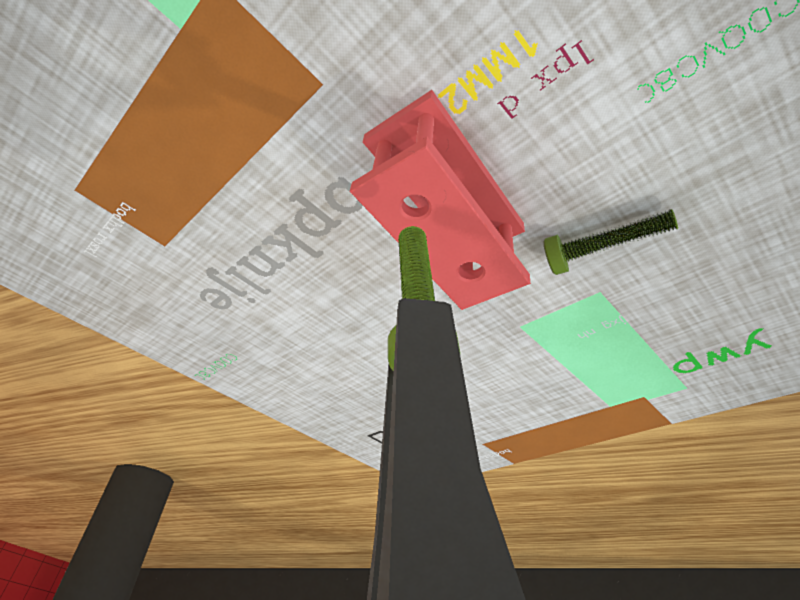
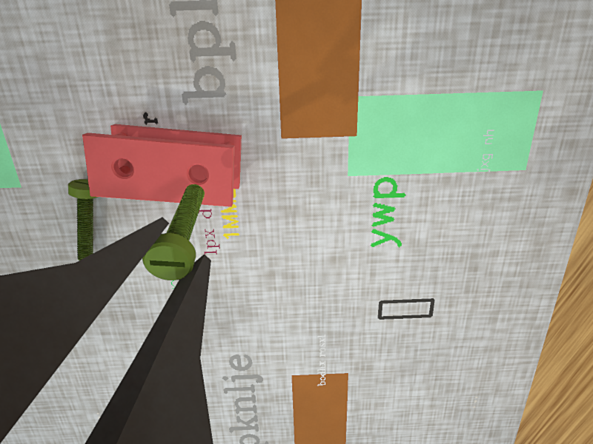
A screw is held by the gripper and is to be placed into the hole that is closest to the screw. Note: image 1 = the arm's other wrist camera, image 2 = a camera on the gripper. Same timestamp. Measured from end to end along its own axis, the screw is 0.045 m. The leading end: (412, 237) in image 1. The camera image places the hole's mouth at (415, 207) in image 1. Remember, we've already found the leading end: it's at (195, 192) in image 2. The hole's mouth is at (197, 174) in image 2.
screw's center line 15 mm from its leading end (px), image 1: (415, 270)
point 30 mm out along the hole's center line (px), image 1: (407, 278)
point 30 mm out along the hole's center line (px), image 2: (179, 195)
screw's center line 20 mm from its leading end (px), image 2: (184, 218)
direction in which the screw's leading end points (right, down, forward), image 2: [-0.04, -0.55, 0.83]
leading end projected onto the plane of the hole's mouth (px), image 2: (204, 180)
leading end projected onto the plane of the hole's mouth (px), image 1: (416, 198)

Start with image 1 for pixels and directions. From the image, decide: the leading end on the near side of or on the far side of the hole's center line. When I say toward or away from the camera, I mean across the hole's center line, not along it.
near side

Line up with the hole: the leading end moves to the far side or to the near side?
far side

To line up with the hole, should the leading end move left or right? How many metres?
0.000 m

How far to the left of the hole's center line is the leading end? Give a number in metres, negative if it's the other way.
0.000

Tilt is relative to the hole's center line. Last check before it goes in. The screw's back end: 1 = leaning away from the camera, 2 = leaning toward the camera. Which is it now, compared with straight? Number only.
2

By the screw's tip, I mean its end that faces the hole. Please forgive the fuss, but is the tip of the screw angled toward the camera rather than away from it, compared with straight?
No
